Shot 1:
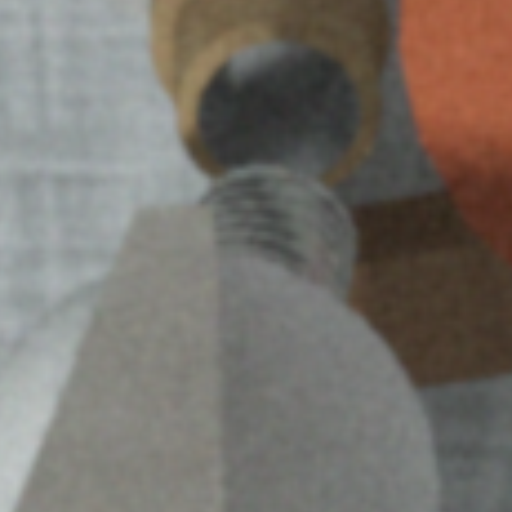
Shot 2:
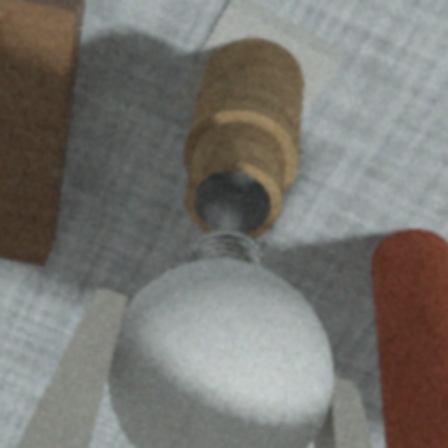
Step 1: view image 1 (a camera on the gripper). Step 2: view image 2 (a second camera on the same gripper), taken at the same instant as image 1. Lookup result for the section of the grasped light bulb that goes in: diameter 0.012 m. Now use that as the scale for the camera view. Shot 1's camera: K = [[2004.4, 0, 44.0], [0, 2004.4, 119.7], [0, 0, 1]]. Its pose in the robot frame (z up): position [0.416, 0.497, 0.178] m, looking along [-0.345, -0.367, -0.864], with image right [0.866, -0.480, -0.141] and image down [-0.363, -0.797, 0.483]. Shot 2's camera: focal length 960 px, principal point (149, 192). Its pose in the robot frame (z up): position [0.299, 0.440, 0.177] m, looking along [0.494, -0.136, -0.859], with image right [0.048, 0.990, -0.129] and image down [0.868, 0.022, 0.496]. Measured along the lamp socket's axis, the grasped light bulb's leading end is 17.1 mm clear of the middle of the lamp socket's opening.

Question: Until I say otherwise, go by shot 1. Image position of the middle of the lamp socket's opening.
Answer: (278, 115)
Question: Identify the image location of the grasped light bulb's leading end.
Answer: (272, 235)
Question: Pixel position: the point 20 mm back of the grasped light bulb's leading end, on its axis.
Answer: (222, 409)
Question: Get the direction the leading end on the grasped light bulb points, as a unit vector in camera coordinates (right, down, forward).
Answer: [0.25, -0.48, 0.84]
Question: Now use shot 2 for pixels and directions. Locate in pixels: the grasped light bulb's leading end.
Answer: (224, 263)
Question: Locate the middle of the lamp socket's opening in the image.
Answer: (232, 203)
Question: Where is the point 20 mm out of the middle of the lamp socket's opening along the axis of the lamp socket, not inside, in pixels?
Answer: (218, 282)
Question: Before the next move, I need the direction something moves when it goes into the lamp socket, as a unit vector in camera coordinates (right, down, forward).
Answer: [0.17, -0.57, 0.81]
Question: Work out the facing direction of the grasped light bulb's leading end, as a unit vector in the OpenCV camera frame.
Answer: [0.09, -0.41, 0.91]
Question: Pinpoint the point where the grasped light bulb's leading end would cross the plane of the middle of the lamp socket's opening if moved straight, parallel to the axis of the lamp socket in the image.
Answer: (235, 197)
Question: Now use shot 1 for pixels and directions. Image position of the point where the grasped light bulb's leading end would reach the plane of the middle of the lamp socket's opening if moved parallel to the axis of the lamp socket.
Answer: (260, 116)
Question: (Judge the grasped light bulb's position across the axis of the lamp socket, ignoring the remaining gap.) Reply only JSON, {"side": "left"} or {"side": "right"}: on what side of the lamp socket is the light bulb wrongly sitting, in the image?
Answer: {"side": "left"}
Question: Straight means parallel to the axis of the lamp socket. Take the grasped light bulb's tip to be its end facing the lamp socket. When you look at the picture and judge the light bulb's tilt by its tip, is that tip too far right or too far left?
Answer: The tip is too far right.
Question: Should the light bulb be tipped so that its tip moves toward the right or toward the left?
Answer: Its tip should move toward the left.
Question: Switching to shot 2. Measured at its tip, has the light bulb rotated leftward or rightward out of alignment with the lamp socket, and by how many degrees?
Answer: Leftward, 3°
